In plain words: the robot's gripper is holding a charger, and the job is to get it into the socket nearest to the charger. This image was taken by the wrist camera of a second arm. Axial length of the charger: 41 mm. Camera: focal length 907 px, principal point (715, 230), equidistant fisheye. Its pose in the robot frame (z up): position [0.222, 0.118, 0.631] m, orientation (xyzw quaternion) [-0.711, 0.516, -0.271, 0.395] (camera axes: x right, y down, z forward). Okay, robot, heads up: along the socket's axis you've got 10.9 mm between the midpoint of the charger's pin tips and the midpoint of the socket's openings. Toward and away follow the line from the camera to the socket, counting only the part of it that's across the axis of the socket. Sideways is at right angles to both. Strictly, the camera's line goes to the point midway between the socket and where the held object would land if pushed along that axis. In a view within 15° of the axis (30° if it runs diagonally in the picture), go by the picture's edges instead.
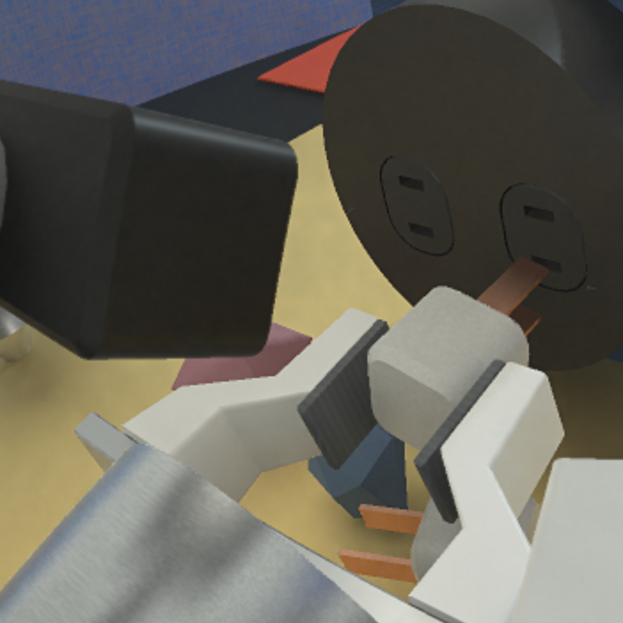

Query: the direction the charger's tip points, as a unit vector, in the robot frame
[1.00, -0.06, -0.02]

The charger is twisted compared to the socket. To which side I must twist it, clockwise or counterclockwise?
Counterclockwise

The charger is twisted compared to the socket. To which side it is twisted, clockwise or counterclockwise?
Clockwise

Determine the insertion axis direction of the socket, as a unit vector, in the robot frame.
[1.00, -0.09, 0.00]

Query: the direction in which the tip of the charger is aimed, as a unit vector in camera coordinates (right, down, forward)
[0.38, -0.50, 0.78]

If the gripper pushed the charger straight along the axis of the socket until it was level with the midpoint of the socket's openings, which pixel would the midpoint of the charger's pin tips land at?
(560, 259)

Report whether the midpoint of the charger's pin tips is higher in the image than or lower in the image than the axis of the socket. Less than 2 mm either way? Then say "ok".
Lower

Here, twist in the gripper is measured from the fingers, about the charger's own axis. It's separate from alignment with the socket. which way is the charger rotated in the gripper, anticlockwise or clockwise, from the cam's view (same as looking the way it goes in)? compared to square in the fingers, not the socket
clockwise

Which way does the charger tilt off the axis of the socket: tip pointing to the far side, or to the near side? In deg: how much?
Far side, 2°

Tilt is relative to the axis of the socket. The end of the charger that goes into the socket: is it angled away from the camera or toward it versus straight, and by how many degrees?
Away from the camera, 2°

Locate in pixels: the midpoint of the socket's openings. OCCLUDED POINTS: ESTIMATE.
(542, 239)

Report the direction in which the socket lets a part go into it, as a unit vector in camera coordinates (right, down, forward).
[0.41, -0.50, 0.76]

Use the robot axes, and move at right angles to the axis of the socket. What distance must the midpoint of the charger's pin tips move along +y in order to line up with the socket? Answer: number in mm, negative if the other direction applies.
4

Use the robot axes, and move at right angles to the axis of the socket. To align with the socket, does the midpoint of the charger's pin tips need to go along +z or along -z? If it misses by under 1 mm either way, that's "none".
+z

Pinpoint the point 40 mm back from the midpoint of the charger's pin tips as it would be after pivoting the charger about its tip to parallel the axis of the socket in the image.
(410, 410)
